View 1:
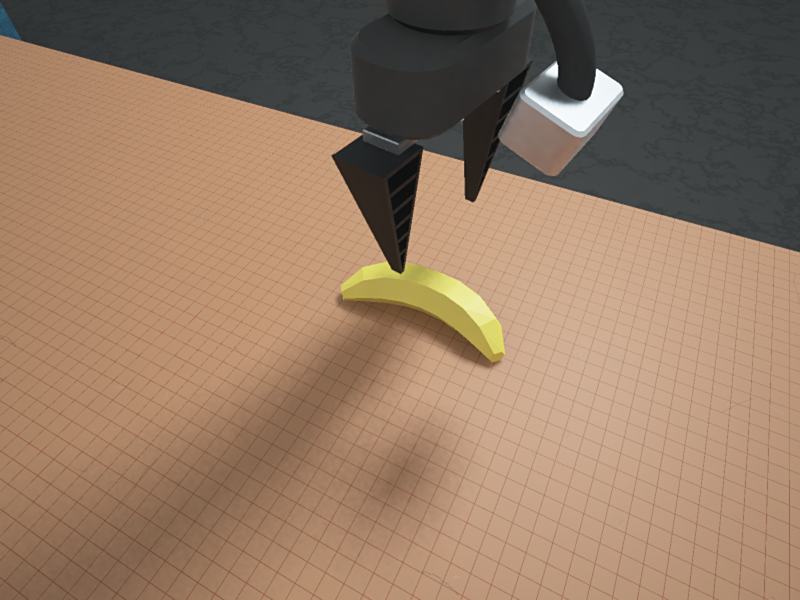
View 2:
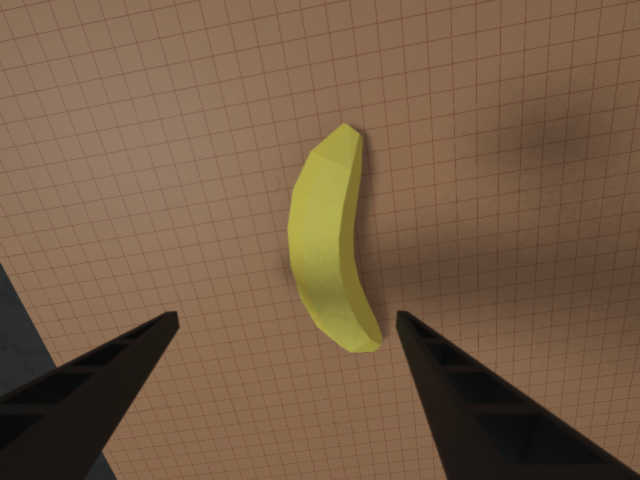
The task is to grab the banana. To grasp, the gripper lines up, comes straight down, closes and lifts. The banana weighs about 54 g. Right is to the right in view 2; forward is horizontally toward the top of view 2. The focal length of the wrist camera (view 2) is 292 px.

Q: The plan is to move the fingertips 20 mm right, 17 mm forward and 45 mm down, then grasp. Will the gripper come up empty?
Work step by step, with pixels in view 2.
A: Open fingertips: (256, 237) and (416, 236)
Their height above the table: 9 mm
Way in: clear.
The fingers overlap it by 17 mm from their tips.
Width at the pads: 30 mm
Once gripped, the pads press on it head-on.
Weight: about 54 g
Center of mass: (332, 259), 12 mm horizontally from the middle of where it's gripped
The pads can hold that.
Answer: No.

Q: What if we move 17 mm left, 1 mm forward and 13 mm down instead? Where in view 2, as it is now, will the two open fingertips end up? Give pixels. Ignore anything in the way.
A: (150, 299) and (346, 299)

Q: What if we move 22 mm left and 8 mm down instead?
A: (131, 307) and (334, 307)

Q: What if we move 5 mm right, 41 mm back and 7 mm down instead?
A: (211, 393) and (396, 393)

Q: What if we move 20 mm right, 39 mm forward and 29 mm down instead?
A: (244, 197) and (433, 197)

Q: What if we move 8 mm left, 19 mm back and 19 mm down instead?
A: (186, 333) and (363, 333)

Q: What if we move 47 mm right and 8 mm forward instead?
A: (309, 300) and (532, 299)

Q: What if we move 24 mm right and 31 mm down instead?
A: (261, 281) and (431, 281)
